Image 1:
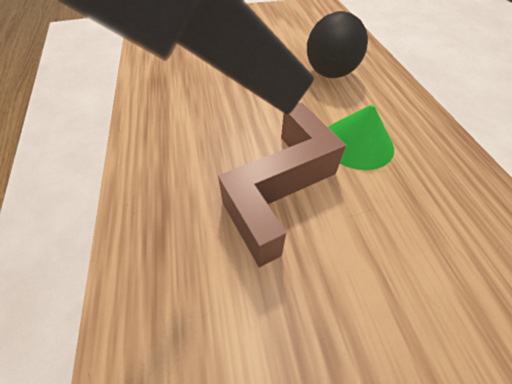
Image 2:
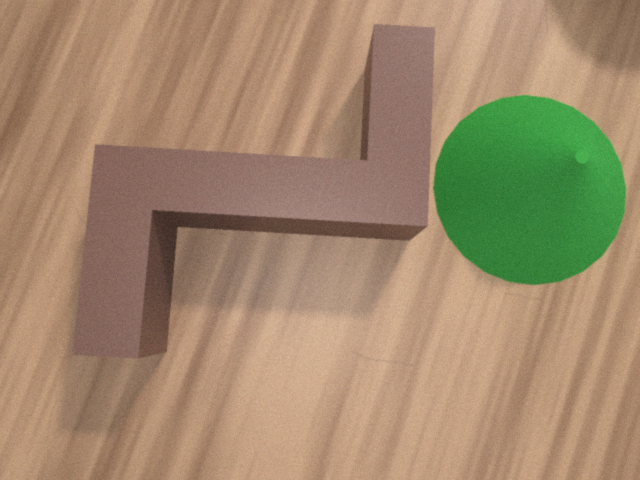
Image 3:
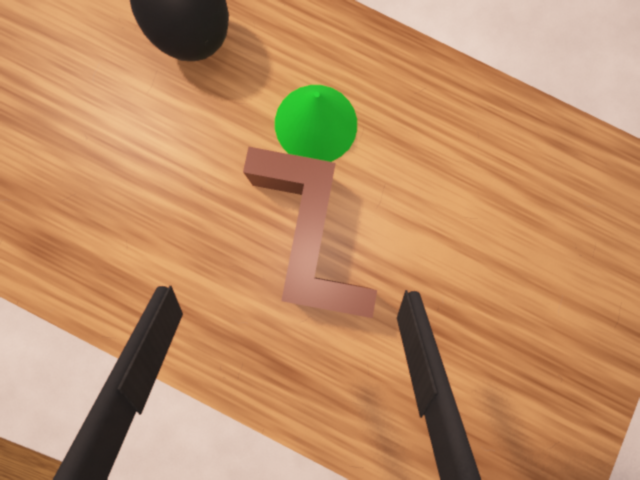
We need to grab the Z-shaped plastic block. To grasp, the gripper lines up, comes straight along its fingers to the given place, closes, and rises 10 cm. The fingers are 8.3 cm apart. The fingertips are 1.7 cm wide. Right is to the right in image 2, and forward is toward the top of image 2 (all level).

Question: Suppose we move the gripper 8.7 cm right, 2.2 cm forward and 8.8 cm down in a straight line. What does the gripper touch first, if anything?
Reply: Nothing
